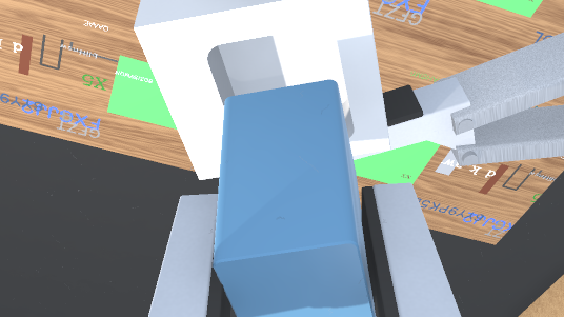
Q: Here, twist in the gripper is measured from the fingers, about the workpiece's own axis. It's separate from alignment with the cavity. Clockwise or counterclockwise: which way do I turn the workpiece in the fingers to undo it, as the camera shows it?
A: clockwise

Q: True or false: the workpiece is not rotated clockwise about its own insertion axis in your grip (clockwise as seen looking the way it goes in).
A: True

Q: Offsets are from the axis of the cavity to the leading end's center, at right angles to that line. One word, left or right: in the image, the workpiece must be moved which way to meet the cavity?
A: left
